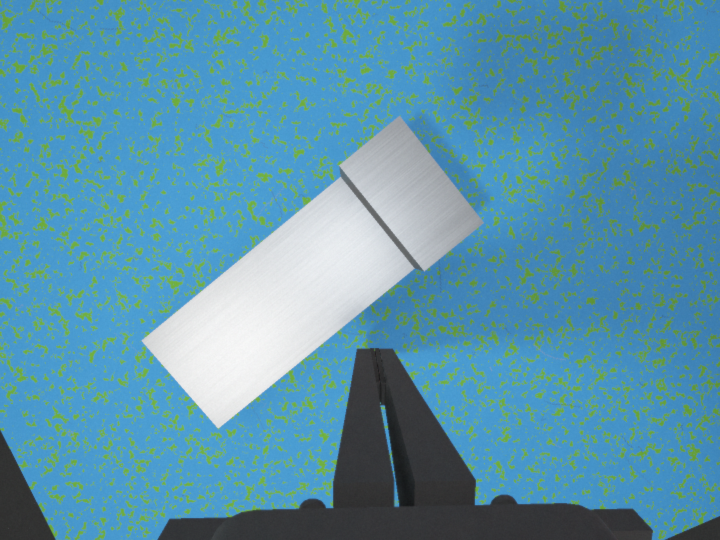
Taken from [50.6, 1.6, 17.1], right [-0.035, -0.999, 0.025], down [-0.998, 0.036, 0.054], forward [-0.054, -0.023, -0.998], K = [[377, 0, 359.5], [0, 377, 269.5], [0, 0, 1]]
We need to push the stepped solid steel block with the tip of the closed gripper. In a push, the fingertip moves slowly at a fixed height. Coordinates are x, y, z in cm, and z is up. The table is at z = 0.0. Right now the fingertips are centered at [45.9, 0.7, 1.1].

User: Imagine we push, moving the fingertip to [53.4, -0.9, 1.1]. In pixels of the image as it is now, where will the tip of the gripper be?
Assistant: [407, 180]

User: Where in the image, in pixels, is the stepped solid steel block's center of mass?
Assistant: [326, 265]

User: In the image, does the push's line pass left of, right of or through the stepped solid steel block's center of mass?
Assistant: Right of it

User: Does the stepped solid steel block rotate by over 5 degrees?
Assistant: Yes
